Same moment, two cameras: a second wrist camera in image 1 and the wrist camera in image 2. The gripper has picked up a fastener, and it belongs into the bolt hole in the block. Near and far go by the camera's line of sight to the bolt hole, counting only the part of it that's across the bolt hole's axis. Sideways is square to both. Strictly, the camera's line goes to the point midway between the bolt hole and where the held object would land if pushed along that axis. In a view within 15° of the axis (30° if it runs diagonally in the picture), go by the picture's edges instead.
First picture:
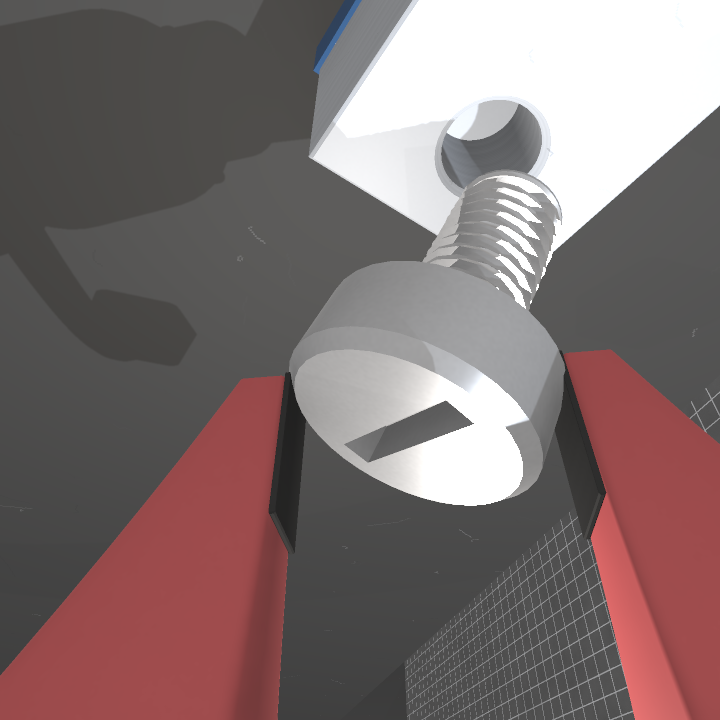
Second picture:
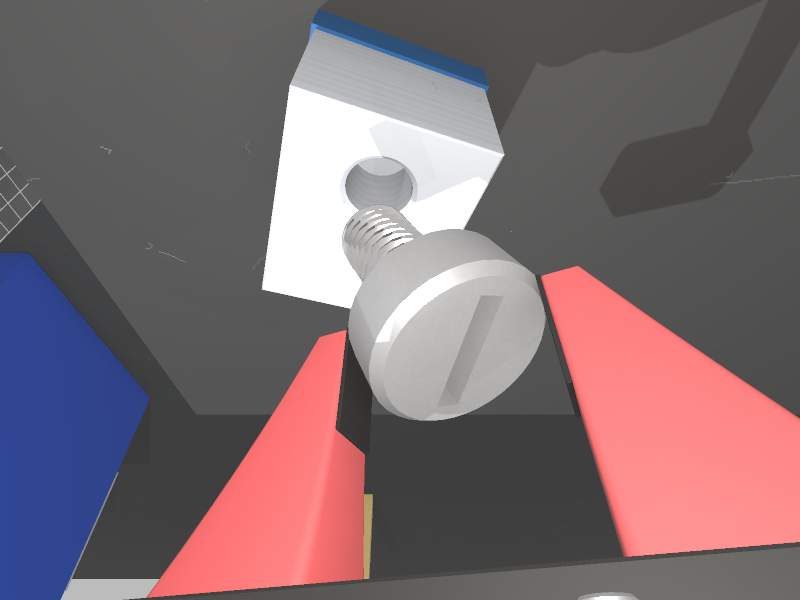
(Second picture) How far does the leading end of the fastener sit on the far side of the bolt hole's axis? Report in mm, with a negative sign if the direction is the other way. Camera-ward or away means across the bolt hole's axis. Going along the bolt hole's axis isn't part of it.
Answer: -0.2
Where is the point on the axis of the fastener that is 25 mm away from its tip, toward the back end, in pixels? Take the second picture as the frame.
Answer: [409, 280]
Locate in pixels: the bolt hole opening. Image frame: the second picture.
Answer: [378, 191]
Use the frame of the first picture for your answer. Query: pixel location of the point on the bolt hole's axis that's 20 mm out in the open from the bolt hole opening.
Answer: [507, 205]
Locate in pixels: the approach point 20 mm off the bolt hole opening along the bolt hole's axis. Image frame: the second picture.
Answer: [376, 231]
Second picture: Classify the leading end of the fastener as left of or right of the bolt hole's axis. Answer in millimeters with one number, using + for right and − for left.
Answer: -0.4
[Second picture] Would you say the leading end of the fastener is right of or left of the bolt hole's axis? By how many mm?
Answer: 0.4 mm left
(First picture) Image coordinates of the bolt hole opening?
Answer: [492, 153]
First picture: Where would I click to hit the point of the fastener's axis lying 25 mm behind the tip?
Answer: [467, 301]
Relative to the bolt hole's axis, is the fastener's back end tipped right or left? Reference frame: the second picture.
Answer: right
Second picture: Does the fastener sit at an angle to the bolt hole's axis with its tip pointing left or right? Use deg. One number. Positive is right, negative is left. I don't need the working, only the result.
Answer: -21
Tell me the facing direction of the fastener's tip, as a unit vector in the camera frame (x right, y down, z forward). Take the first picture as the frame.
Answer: [0.43, -0.72, 0.55]
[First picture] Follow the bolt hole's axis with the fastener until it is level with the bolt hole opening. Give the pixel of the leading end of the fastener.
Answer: [493, 154]
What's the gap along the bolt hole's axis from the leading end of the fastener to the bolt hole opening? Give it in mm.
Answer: 22.5 mm
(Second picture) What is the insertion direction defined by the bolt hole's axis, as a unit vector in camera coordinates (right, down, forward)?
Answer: [0.01, -0.73, 0.68]
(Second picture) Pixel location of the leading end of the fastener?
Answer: [374, 236]
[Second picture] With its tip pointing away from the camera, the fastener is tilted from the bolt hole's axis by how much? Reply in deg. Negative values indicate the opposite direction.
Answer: 15
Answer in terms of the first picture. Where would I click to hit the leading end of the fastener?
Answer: [510, 213]
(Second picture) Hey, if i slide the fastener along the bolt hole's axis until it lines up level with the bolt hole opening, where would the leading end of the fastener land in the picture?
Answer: [377, 190]
